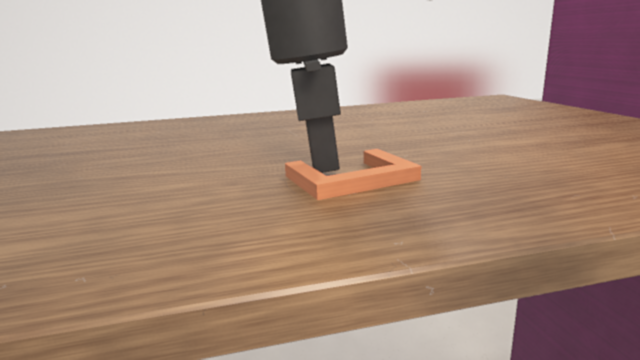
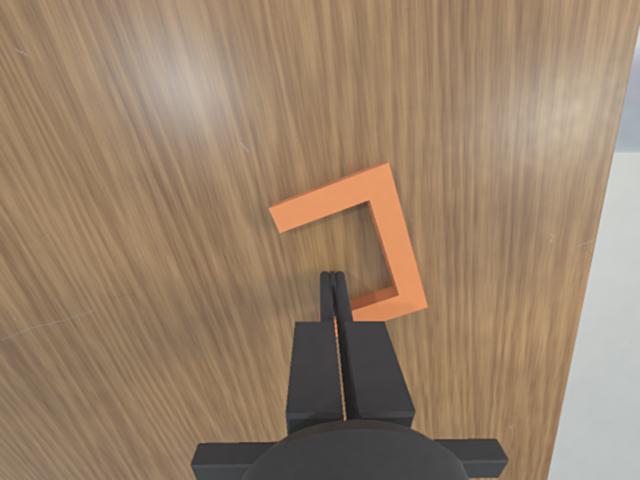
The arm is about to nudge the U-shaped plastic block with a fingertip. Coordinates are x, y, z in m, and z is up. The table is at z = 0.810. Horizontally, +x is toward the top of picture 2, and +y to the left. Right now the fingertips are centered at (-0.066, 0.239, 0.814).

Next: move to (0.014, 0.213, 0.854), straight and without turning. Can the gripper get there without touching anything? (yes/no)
yes
